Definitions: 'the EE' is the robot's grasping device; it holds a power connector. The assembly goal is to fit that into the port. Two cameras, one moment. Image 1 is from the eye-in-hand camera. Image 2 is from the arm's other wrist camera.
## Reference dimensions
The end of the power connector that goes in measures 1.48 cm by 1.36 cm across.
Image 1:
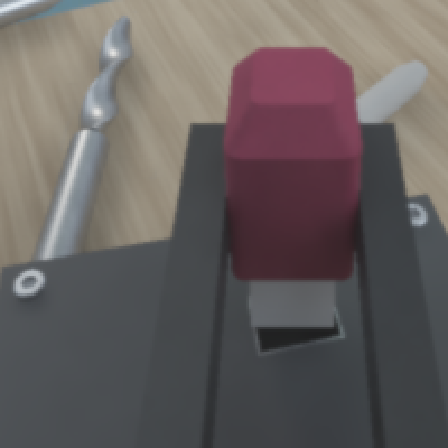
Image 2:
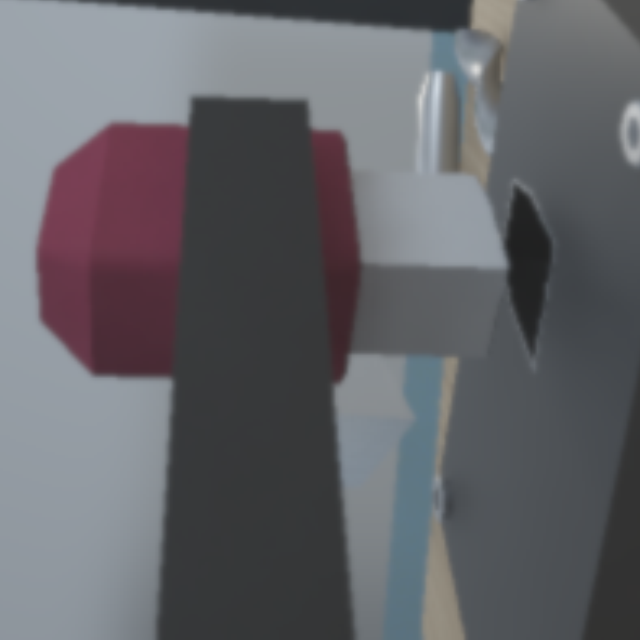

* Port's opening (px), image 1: [291, 302]
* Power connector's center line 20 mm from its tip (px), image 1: [292, 207]
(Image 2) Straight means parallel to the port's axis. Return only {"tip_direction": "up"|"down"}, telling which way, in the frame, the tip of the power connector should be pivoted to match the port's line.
{"tip_direction": "down"}
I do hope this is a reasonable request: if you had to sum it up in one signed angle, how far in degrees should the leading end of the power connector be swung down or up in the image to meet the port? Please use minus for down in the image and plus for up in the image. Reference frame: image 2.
-2.5°
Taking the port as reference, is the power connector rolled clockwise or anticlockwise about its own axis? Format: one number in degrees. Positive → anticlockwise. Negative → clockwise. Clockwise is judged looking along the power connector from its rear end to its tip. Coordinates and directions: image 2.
-13.4
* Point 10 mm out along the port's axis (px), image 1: [293, 264]
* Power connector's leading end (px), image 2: [484, 256]
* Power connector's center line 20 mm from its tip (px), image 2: [302, 250]
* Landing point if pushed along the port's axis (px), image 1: [291, 302]
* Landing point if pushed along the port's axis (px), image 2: [525, 260]
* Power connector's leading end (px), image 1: [292, 286]
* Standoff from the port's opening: 4.5 mm
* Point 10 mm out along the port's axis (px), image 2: [434, 253]
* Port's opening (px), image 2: [524, 260]
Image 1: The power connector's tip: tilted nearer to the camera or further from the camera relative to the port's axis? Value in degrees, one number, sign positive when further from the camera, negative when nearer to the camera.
1.7
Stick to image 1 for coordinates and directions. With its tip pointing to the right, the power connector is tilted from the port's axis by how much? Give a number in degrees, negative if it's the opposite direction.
1.9
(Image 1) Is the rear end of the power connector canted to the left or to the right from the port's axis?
Left
